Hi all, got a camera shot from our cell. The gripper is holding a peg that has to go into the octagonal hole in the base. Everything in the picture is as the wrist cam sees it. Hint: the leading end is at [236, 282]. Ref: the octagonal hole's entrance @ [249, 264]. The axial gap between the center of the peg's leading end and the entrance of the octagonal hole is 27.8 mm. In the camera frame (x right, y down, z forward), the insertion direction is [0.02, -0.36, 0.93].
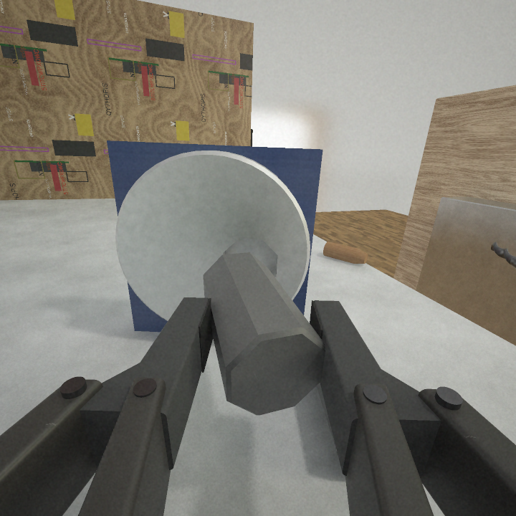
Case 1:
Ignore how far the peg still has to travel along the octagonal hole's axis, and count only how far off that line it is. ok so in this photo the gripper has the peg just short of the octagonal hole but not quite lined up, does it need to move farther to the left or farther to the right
farther to the right
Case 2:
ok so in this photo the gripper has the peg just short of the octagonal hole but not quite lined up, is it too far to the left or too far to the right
too far to the left
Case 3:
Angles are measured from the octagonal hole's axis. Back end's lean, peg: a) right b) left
a
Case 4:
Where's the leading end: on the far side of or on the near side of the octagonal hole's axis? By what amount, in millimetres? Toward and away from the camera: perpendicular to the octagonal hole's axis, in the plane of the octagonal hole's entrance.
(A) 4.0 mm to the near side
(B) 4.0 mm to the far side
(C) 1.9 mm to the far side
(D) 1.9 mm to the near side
D
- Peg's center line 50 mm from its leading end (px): [270, 357]
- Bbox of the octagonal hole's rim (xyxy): [222, 238, 277, 289]
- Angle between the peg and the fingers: 18°
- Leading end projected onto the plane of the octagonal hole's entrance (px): [240, 260]
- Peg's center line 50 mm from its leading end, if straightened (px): [220, 357]
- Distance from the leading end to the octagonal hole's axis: 5.8 mm
